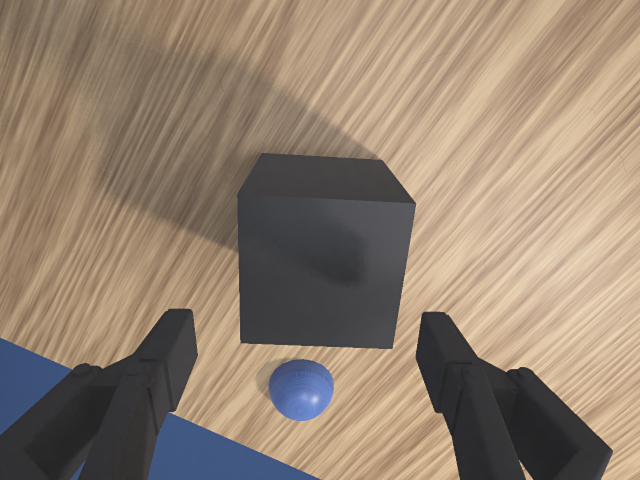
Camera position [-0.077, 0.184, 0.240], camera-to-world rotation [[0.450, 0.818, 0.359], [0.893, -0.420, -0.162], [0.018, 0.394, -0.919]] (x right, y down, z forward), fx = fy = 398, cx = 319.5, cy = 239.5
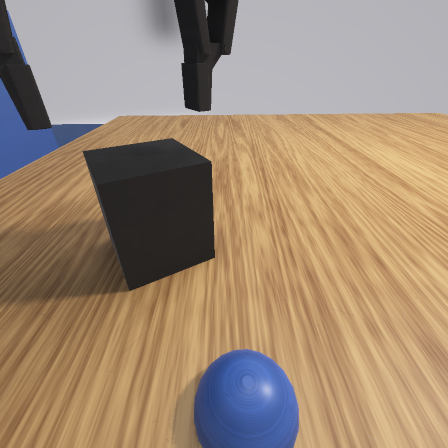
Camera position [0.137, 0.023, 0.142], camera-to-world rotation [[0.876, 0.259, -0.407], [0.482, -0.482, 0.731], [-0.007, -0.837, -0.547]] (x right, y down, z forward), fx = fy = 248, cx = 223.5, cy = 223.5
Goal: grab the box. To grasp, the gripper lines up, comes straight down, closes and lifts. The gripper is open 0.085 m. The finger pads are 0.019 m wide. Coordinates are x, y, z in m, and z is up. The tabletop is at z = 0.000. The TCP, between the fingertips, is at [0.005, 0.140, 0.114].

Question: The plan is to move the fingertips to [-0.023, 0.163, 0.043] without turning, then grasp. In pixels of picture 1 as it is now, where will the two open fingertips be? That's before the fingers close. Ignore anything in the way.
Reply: [239, 189] and [405, 192]

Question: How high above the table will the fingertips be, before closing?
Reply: 0.043 m

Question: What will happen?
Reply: It's held firmly, and lifts cleanly.
